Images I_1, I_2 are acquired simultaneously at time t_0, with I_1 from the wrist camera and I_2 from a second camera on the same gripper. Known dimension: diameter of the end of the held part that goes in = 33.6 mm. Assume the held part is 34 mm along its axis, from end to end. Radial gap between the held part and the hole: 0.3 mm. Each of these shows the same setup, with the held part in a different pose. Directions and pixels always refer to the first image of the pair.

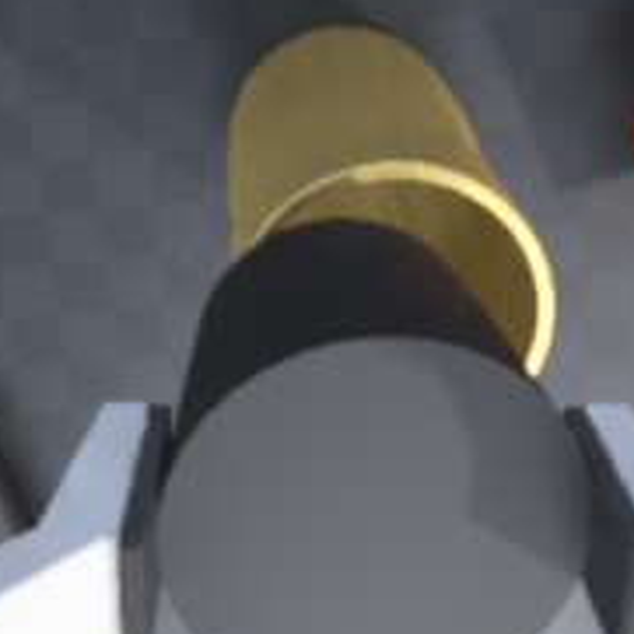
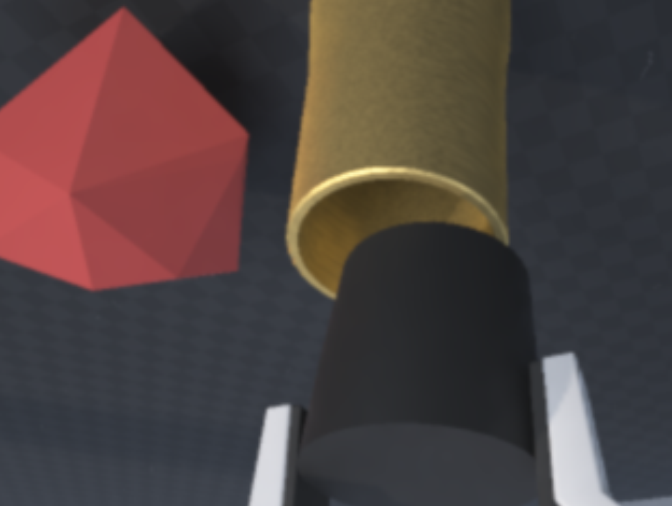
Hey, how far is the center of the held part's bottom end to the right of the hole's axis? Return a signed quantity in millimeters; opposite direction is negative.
-7
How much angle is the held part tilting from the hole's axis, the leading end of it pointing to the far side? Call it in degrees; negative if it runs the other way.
-1
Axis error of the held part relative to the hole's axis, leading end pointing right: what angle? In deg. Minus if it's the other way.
-1
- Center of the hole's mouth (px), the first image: (393, 320)
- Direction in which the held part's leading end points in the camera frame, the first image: [-0.08, -0.35, 0.93]
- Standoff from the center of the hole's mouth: 9 mm

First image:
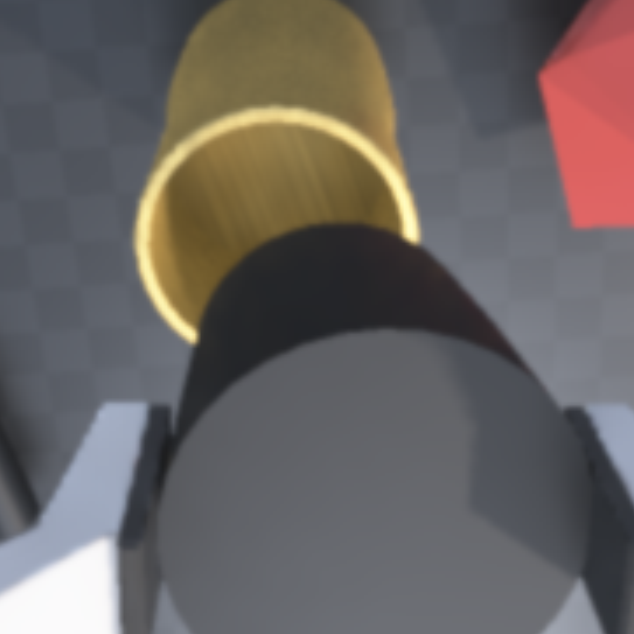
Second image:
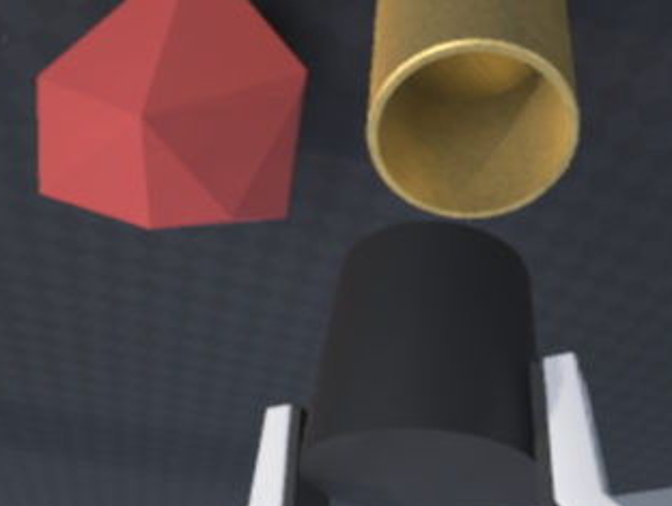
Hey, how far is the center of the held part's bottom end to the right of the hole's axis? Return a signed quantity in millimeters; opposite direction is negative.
7
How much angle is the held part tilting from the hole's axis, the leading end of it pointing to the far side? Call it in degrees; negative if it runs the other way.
3
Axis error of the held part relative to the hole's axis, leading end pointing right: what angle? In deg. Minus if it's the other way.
-4
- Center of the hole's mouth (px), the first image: (277, 245)
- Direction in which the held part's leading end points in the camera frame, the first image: [-0.08, -0.32, 0.94]
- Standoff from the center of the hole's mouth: 31 mm

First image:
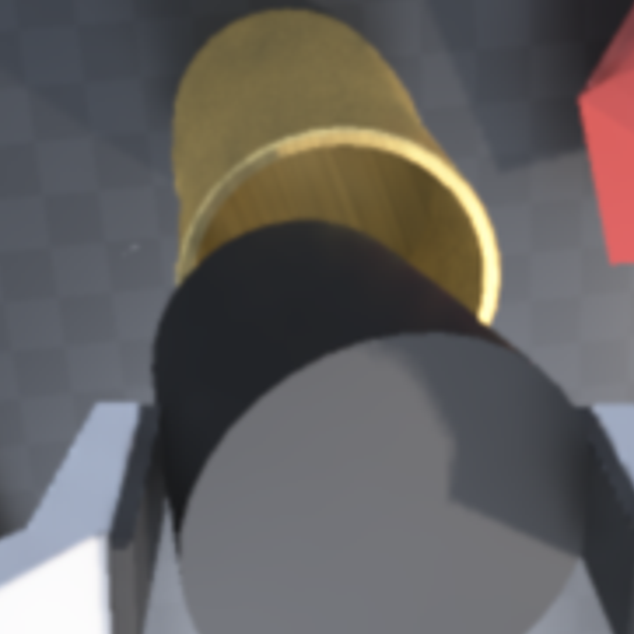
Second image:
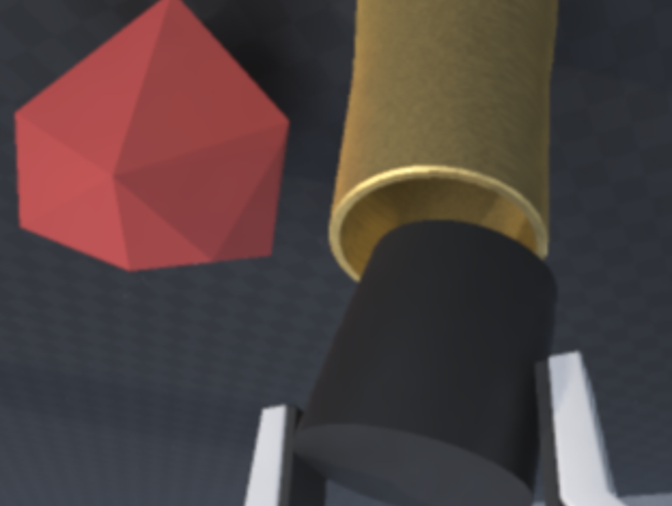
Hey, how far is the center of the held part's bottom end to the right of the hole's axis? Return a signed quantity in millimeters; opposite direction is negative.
-7
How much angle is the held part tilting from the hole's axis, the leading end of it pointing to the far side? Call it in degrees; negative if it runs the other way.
-4
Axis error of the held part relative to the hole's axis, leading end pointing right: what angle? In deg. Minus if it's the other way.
-9
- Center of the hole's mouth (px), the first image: (340, 287)
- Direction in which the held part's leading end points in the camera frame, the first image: [-0.26, -0.34, 0.90]
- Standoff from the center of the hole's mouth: 11 mm

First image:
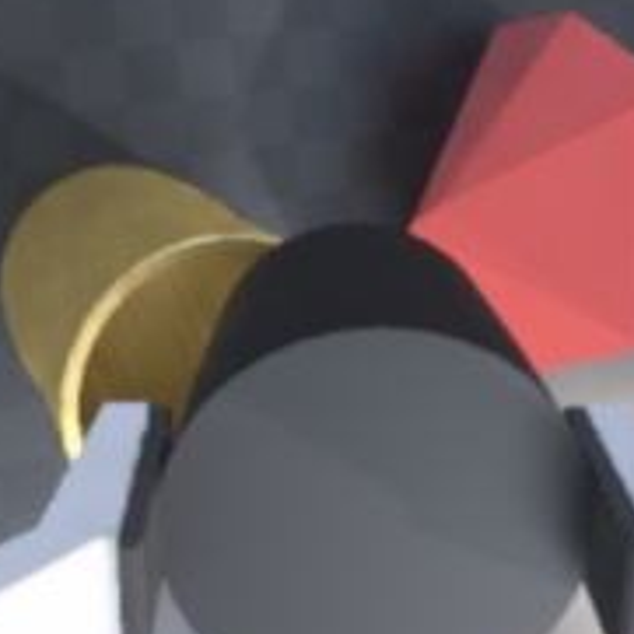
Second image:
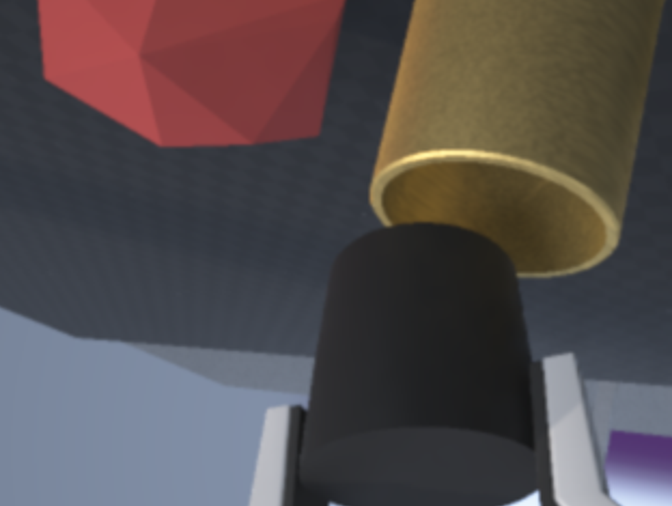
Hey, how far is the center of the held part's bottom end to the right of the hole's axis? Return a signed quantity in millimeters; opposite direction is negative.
12
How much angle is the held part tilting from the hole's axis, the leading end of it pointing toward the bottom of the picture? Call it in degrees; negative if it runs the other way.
-11
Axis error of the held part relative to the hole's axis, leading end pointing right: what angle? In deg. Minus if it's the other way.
17
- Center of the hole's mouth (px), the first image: (230, 400)
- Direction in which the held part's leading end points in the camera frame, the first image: [-0.02, -0.32, 0.95]
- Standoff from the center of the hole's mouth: 8 mm
